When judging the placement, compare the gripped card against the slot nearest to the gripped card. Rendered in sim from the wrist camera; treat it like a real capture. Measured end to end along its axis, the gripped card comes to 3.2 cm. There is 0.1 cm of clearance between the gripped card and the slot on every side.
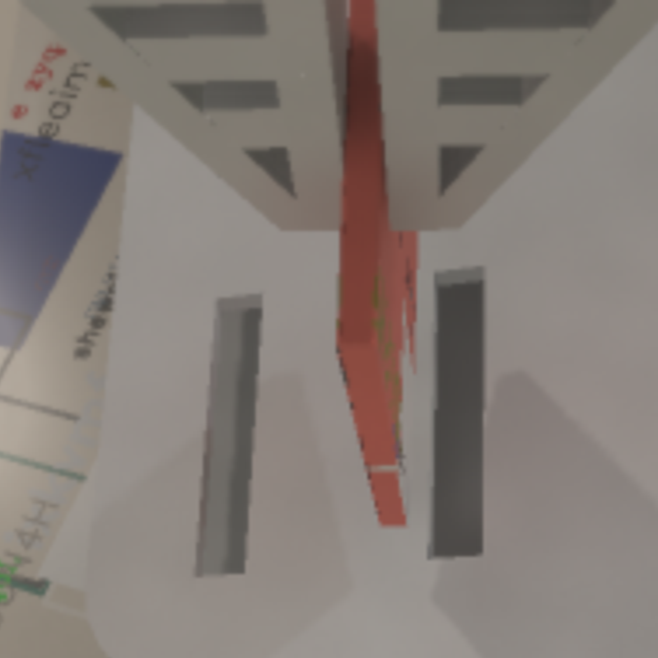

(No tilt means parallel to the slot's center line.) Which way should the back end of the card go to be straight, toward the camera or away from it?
Away from the camera, by 15°.

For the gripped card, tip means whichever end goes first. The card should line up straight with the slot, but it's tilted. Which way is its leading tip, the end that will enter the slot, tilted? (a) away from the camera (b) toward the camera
a

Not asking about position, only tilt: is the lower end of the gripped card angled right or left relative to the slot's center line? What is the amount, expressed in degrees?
3° left

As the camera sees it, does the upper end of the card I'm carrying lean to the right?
Yes

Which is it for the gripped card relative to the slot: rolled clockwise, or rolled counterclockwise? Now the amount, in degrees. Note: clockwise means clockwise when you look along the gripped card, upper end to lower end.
2° clockwise

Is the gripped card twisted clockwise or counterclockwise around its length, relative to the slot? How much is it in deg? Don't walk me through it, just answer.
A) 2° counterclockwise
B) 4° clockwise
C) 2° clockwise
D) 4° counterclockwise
C

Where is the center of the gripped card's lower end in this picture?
(400, 367)

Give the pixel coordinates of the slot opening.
(457, 408)

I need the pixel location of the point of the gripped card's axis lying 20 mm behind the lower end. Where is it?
(380, 236)

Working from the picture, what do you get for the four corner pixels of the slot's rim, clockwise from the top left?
(434, 271), (485, 265), (482, 555), (427, 559)

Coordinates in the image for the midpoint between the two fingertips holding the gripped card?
(372, 186)

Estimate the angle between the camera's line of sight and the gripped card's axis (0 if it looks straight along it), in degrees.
23

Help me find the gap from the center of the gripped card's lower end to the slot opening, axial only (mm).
6.9

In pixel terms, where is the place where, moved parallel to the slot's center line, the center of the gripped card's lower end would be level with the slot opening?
(415, 420)
